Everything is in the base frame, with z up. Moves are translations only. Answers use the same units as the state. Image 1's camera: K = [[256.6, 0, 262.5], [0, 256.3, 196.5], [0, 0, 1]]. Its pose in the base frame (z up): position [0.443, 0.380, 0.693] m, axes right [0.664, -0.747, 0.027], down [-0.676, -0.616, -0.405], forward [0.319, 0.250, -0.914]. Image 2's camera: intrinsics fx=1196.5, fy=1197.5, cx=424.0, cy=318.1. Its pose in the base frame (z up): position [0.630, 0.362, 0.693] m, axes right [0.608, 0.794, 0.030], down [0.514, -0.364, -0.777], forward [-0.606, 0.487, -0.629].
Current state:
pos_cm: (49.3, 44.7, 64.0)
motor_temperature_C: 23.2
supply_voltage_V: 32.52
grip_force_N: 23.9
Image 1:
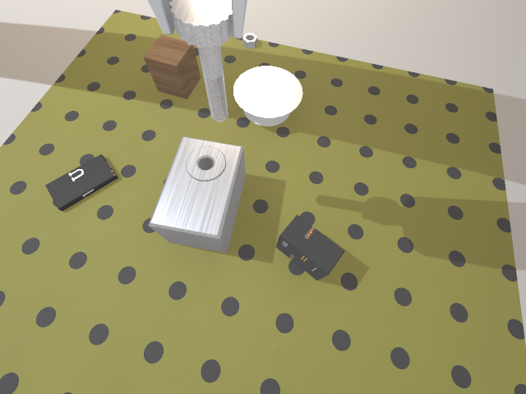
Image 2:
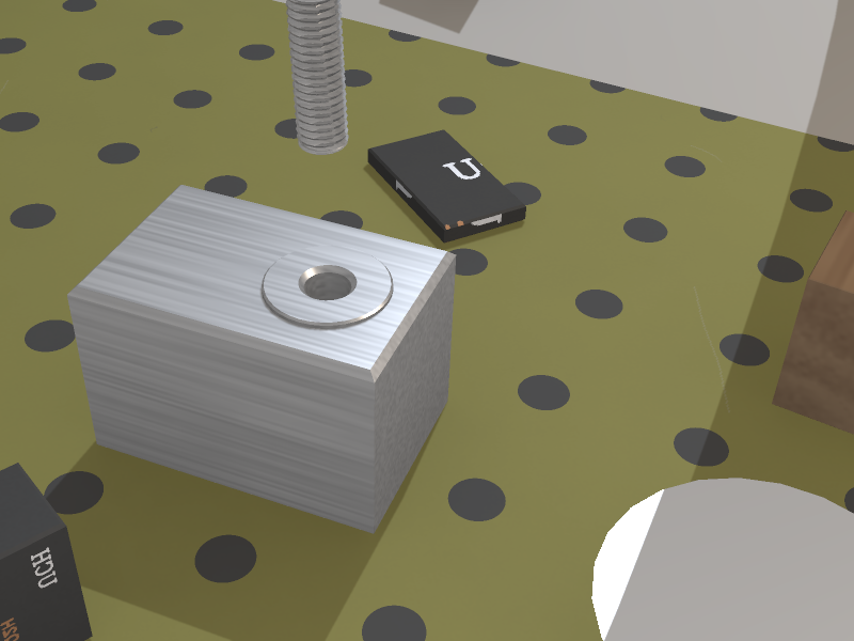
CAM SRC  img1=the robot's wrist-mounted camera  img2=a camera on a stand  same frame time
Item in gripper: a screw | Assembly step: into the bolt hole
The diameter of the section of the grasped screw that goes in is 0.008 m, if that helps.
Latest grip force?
23.9 N
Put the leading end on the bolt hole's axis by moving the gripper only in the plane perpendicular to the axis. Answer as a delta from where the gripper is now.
(-1.1, 0.7, 0.0)
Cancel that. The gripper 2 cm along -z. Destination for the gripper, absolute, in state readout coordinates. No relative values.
(49.3, 44.7, 62.0)
